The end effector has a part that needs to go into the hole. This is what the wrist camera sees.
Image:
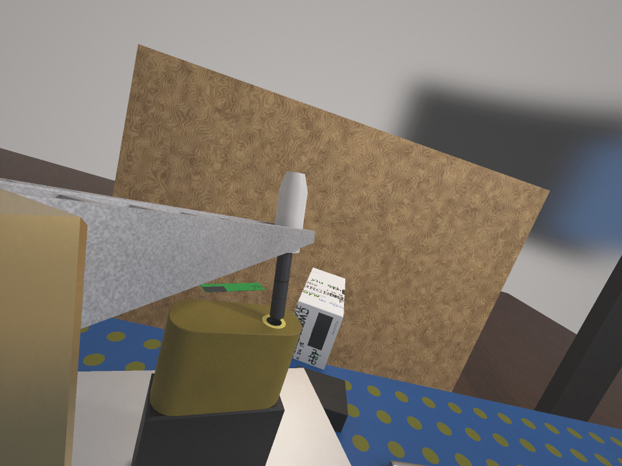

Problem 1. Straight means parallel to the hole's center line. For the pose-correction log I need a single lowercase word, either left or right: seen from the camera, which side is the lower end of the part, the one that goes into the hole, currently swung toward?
right
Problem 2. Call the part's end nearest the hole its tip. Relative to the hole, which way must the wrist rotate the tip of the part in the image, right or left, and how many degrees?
Left, 10 degrees
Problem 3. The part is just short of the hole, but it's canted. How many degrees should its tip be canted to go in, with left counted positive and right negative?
+10°
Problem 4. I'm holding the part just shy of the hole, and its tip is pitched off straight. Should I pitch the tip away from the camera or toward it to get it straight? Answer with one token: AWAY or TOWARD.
AWAY
